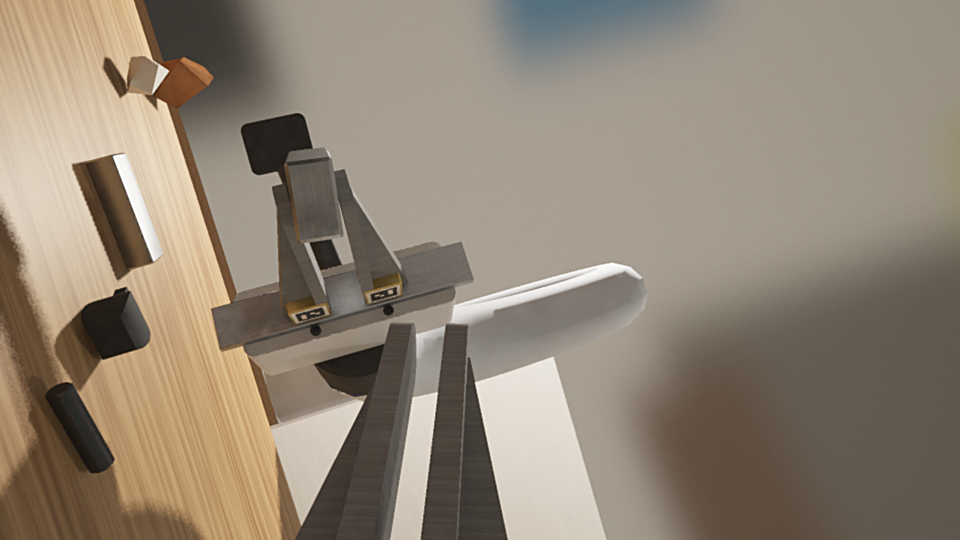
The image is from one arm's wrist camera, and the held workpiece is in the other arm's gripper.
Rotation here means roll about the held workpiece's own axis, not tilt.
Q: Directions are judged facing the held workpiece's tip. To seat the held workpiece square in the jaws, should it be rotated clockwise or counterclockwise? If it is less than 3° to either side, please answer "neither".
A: counterclockwise
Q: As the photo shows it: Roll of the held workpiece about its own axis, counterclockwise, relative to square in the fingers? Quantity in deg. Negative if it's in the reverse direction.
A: -6
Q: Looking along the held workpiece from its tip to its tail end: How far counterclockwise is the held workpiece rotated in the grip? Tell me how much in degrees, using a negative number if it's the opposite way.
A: -6
